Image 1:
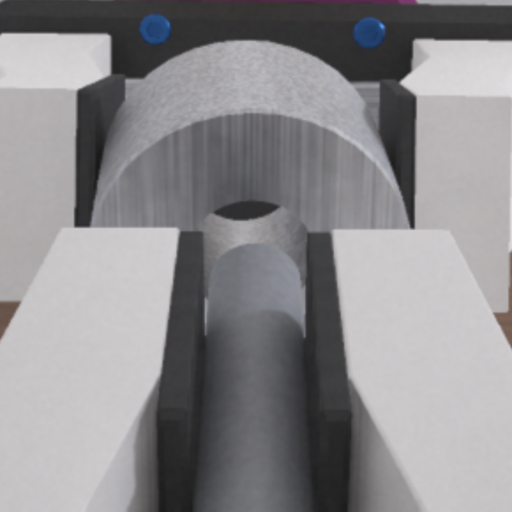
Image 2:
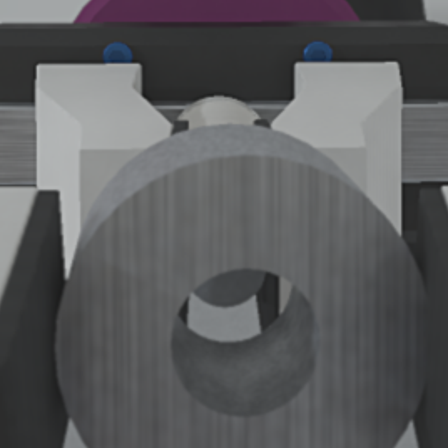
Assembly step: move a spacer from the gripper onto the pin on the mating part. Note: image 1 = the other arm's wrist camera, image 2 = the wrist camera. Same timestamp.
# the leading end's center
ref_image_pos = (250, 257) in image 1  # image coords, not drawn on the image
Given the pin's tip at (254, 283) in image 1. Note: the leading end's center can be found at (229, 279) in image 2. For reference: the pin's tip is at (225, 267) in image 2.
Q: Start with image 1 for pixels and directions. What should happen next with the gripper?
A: Swing the spacer's tail end 3° right, pivoting on its leading end. Then slide it straight on.
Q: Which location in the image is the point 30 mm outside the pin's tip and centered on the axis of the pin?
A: (255, 133)
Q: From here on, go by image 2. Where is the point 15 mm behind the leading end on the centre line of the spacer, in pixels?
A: (243, 335)
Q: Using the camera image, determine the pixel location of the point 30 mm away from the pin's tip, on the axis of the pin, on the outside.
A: (231, 388)
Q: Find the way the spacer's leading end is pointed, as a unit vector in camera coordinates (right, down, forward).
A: [-0.07, -0.05, 1.00]
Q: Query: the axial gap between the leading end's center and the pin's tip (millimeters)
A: 4.2 mm
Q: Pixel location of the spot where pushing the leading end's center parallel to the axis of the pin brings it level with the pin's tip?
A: (229, 267)
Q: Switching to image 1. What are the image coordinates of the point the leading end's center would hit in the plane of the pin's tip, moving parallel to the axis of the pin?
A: (250, 283)
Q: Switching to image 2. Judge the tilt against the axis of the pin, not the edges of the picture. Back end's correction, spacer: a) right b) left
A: b
